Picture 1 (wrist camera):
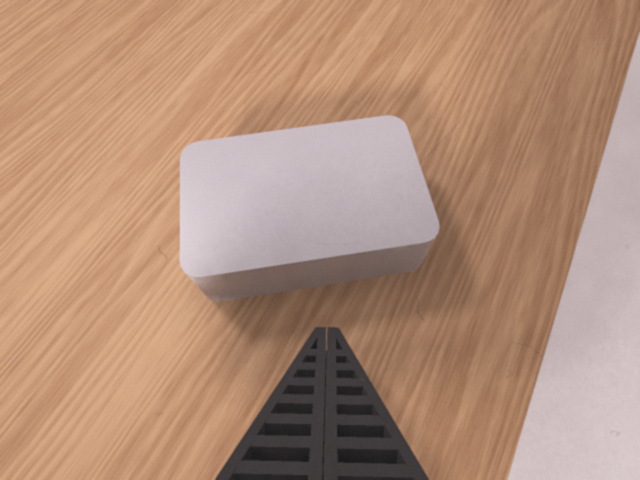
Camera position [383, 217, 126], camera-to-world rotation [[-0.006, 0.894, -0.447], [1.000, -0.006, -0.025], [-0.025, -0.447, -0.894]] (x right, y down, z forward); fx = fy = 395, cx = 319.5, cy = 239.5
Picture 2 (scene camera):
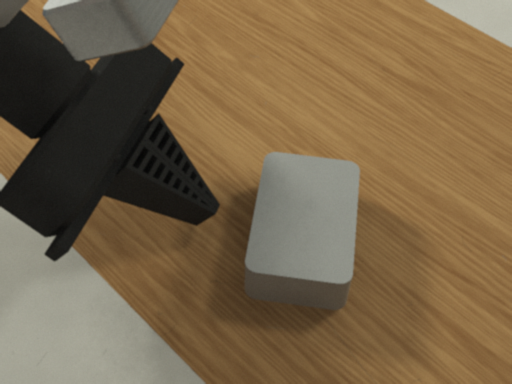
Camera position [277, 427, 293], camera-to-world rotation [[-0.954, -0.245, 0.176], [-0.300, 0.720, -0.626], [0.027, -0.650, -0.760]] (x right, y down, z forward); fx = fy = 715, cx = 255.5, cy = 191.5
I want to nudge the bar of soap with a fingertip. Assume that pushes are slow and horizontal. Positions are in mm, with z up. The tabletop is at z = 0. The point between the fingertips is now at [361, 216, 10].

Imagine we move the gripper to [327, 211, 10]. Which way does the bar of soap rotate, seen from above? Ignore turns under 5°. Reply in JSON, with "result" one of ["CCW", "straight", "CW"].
{"result": "straight"}
